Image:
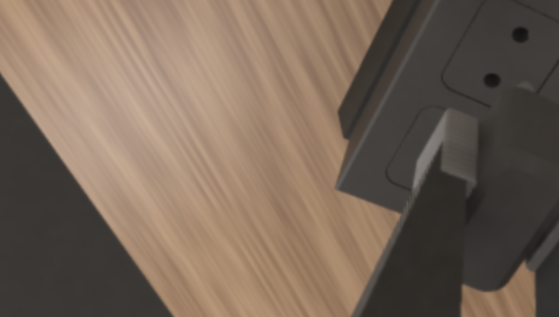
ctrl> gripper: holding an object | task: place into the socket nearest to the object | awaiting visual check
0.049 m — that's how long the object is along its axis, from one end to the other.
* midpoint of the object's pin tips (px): [509, 114]
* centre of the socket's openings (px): [506, 58]
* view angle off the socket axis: 32 degrees
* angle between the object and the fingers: 6 degrees
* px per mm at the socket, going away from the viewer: 2.7
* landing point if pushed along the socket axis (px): [508, 59]
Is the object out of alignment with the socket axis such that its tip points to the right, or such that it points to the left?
right
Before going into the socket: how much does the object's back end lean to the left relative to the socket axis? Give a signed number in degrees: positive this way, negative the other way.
3
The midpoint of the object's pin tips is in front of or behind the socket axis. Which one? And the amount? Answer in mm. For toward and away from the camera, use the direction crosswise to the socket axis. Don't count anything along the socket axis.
0 mm
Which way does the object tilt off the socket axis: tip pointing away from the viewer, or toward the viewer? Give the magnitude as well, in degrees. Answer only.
5 degrees away
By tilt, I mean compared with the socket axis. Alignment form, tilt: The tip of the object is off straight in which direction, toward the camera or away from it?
The tip is off straight by 5° away from the camera.
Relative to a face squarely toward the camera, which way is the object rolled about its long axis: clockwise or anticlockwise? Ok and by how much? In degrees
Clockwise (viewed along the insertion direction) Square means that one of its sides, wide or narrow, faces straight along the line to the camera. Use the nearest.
23 degrees clockwise
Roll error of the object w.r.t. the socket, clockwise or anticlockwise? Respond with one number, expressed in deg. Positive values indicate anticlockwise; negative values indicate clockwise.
1
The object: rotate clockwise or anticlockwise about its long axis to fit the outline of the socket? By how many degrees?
1 degree clockwise
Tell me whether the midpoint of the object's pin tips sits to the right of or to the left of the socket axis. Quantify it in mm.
1 mm right
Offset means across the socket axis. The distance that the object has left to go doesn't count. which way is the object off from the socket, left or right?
right
